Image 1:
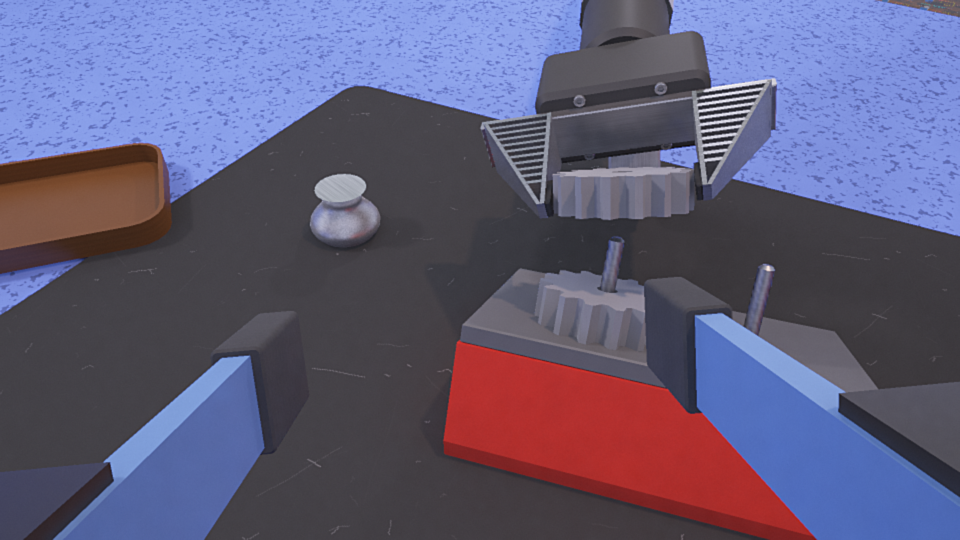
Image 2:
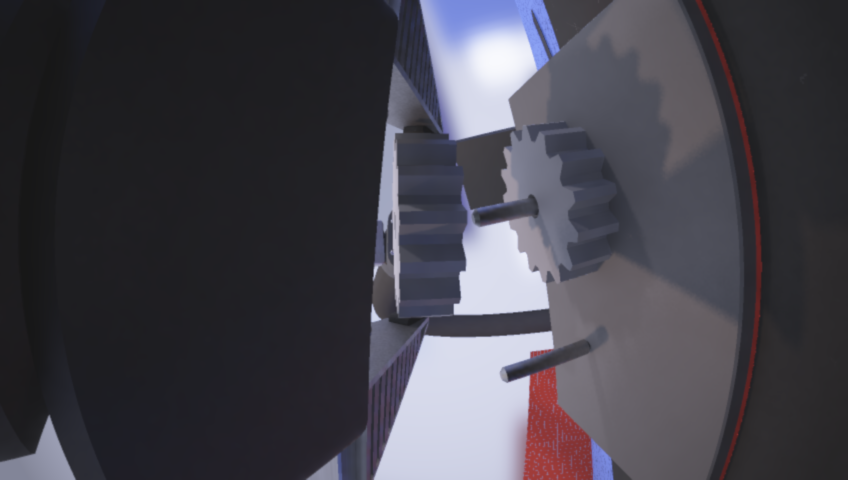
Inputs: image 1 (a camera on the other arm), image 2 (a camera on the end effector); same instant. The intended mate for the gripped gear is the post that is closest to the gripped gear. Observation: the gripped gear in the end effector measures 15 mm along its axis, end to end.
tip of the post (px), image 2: x=473, y=219
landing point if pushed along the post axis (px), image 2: x=476, y=218
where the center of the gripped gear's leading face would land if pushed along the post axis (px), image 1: x=617, y=235
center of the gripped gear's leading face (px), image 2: x=445, y=224
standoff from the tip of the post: 9.9 mm
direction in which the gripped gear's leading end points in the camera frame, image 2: [0.99, -0.02, 0.12]
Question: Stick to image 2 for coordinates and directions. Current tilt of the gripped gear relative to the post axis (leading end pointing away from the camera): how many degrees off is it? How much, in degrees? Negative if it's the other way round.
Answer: 1
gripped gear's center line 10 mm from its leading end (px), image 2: x=411, y=225
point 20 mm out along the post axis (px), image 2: x=411, y=232
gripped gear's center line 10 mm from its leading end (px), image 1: x=622, y=184
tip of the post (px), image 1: x=617, y=237
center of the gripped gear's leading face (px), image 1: x=622, y=210
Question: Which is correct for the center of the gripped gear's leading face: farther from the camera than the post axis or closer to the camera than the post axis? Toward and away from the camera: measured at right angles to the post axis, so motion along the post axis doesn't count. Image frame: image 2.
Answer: closer
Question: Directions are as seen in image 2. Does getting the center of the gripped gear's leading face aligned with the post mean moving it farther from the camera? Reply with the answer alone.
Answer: yes
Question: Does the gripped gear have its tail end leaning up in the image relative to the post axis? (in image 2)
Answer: yes
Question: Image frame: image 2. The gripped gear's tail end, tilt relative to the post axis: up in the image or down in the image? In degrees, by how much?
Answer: up, 11°
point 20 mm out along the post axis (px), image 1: x=627, y=186
